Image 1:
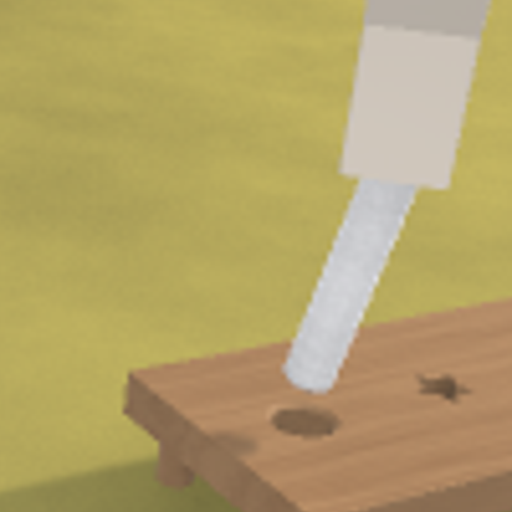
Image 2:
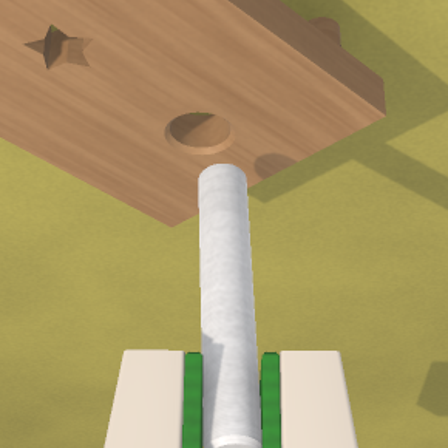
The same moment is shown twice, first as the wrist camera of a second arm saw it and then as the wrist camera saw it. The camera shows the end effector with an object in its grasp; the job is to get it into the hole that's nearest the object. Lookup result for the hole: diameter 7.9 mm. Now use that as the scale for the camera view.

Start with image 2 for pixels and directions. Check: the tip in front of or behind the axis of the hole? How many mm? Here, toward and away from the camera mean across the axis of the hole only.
behind, 0.2 mm
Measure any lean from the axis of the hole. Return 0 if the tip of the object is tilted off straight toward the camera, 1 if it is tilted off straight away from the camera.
1
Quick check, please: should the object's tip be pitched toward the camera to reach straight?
Yes
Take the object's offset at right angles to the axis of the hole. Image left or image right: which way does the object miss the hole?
Image right
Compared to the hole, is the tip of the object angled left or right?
Left.
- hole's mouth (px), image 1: (302, 419)
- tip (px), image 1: (306, 380)
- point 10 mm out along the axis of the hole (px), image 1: (315, 345)
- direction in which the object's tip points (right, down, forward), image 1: [-0.25, 0.78, 0.58]
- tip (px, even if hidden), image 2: (222, 177)
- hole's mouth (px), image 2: (200, 134)
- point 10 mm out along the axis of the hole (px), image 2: (198, 198)
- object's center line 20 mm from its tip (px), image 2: (227, 299)
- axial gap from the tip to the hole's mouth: 6.6 mm
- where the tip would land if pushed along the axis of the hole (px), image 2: (222, 135)
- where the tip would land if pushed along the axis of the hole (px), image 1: (297, 429)
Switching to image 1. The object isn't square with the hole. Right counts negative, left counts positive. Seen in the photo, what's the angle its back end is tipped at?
-11°
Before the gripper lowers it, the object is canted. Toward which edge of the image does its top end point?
Right
